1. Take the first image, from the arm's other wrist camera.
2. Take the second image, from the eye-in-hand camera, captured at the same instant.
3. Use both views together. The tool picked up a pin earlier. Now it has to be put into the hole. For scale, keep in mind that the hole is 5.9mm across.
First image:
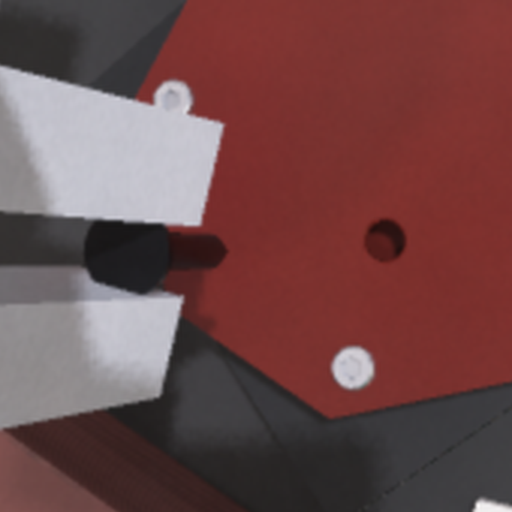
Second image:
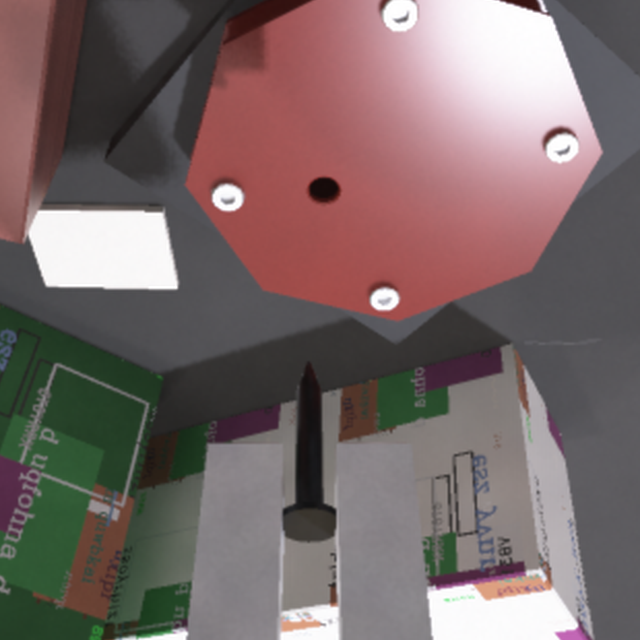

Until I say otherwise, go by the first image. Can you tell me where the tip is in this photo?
[225, 251]

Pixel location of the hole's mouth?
[383, 240]

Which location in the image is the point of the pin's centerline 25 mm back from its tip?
[132, 251]

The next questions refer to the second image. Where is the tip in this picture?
[308, 362]

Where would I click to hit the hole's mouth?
[323, 190]

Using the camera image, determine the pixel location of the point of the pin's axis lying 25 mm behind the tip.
[309, 516]

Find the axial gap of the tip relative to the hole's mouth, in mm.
47.6 mm

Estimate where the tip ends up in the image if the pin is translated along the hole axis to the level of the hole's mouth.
[309, 180]

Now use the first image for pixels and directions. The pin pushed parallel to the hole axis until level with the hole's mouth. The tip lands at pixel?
[362, 256]

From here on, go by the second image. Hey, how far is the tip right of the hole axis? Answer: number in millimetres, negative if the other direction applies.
-2.8

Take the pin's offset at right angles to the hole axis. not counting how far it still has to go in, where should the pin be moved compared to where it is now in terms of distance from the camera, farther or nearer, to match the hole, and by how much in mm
farther, 2.4 mm

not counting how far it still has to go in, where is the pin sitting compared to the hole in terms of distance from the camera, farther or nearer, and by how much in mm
nearer, 2.4 mm

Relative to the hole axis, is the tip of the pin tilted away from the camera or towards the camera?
Towards

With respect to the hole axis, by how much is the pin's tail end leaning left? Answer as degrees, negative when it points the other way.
-0.2

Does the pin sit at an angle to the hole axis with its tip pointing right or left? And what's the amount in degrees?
Left, 0.2 degrees

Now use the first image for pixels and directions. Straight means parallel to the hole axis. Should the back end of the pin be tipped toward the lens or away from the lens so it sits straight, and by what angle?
Away from the lens, 4.6°

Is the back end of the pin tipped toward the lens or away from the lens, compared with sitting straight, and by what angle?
Toward the lens, 4.6°
